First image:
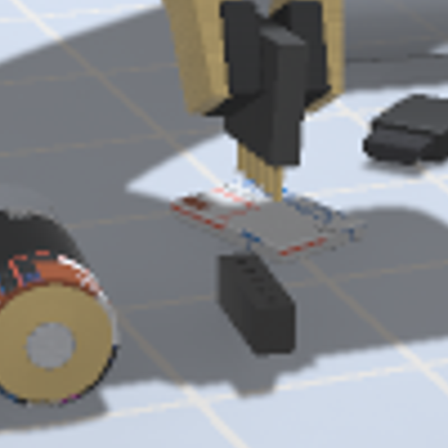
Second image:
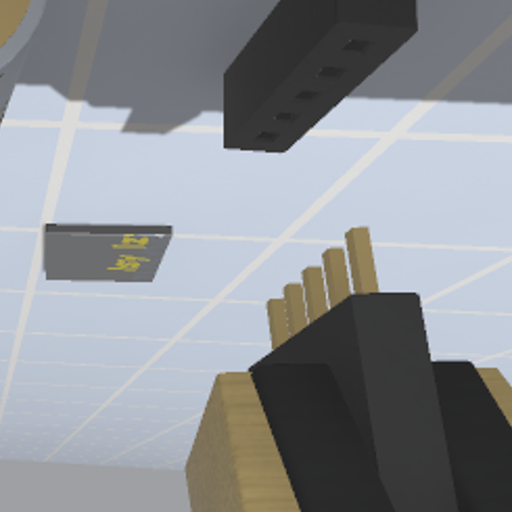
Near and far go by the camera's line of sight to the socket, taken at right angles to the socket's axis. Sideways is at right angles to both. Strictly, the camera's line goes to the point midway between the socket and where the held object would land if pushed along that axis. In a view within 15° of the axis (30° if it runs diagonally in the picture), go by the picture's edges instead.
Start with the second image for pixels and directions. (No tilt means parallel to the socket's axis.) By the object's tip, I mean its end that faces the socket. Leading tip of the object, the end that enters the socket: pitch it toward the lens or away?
Toward the lens
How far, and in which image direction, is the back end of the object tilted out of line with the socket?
6° to the right
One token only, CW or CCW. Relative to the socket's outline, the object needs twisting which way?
CW
